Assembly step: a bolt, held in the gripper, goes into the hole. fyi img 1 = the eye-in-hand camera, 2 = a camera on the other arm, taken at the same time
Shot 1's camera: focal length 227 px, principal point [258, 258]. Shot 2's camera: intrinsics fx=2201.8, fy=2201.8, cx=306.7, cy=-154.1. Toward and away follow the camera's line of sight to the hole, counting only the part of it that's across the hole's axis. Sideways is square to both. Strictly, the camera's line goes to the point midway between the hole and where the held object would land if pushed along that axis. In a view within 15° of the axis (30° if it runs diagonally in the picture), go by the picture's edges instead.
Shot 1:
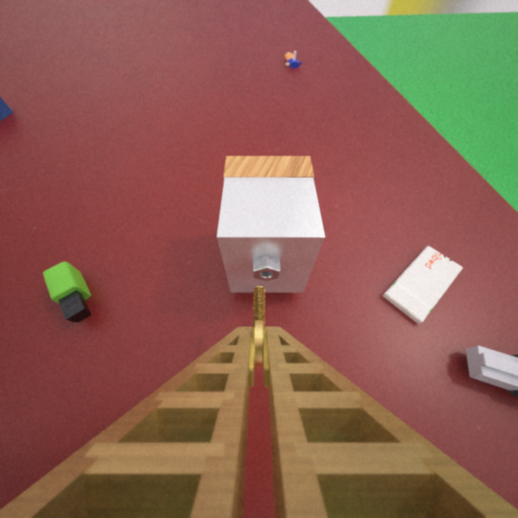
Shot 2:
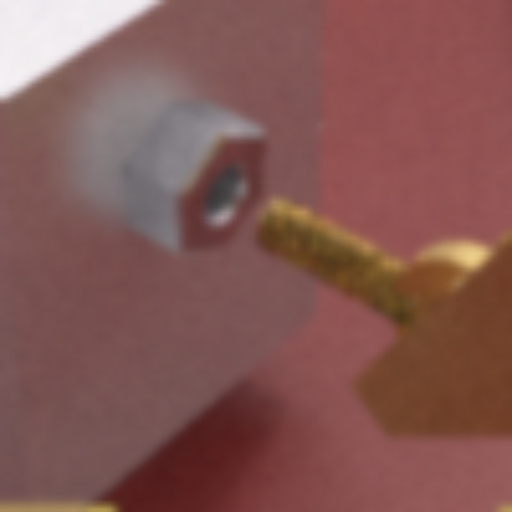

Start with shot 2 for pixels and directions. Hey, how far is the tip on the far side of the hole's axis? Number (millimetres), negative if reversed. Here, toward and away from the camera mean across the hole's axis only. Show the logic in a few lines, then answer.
Shot 2: tip at [271, 222], hole at [225, 193]
Shot 1: tip at [259, 288], hole at [266, 274]
Let g be the gap along the axis, d the offset away from shot 2's camera, and s the offset downward in shot 2
s ≈ 0.3 mm
In shot 2 it looks 3.9 mm out along the axis: 0.86 g + 0.51 d = 3.9
In shot 1 it looks -2.6 mm across the axis (right is positive): 0.66 d - 0.75 s = -2.6
Solving: g = 6.7 mm, d = -3.6 mm
Final answer: -3.6

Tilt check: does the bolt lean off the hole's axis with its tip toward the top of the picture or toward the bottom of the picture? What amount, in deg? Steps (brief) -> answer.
Tip at [271, 222]
10 mm back along its center line: [383, 283]
If it were straight, that would be at [383, 282]
The difference has a component of 1.1 px toward the bottom of the picture
At about 14.67 px/mm, that's 1.1 / 14.67 = 0.1 mm
Its tail end leans asin(0.1 / 10) = 1° that way, so its tip points toward the top of the picture
Final answer: up, 1°
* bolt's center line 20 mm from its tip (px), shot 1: [258, 349]
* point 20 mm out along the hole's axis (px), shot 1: [267, 329]
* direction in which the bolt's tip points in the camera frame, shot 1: [0.01, -0.84, 0.54]
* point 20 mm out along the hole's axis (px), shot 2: [444, 309]
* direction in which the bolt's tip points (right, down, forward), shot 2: [-0.78, -0.33, 0.54]
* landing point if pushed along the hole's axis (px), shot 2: [202, 185]
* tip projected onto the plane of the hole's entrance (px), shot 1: [259, 271]
